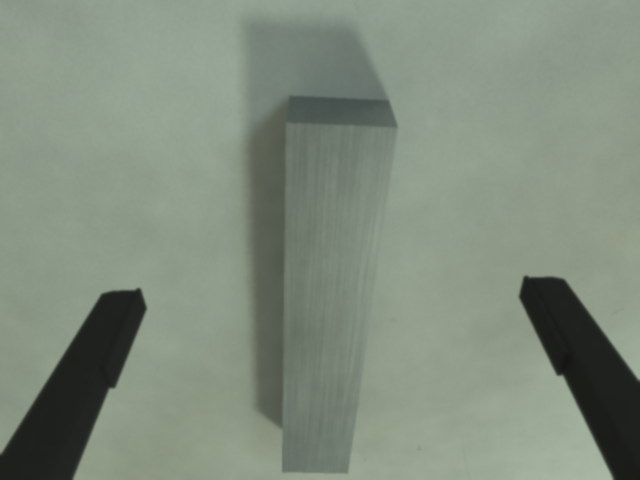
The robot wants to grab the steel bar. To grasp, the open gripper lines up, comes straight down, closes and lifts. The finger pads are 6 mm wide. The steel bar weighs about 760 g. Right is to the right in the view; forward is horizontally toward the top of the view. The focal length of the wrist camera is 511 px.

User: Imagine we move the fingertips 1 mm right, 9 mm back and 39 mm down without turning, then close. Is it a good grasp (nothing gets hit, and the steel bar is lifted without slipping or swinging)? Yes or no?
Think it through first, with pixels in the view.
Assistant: Open fingertips: (194, 228) and (471, 219)
Their height above the table: 28 mm
Way in: clear.
Between the pads: nothing. They close 7 mm short of it.
Answer: No
